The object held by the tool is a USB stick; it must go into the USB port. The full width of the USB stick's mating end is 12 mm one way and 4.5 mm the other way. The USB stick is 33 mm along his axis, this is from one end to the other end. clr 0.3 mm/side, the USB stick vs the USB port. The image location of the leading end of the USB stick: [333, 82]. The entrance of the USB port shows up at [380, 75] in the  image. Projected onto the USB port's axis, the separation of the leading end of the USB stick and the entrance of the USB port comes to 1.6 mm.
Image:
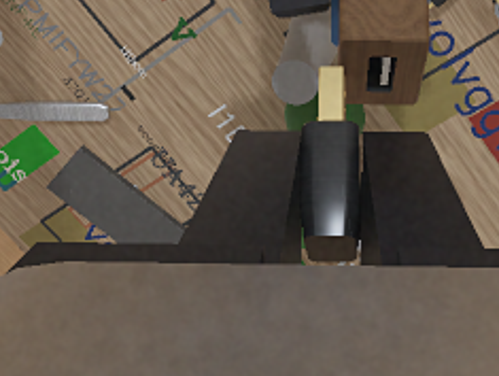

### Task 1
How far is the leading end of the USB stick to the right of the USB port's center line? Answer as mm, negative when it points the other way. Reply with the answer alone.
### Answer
-9.0
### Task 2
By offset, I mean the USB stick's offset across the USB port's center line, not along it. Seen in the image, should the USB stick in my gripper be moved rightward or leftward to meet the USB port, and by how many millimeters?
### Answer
Rightward, 9.0 mm
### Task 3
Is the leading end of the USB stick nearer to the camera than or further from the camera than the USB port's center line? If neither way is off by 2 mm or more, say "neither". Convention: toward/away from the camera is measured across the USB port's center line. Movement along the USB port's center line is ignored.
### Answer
neither
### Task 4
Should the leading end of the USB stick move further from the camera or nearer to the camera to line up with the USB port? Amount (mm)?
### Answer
nearer, 0.1 mm
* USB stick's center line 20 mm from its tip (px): [331, 181]
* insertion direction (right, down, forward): [0.02, -0.90, 0.43]
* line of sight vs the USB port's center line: 58.6 degrees
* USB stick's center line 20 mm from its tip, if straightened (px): [331, 181]
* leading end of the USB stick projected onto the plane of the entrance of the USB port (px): [333, 75]
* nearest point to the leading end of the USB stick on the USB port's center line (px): [381, 82]
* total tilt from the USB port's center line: 0.0 degrees
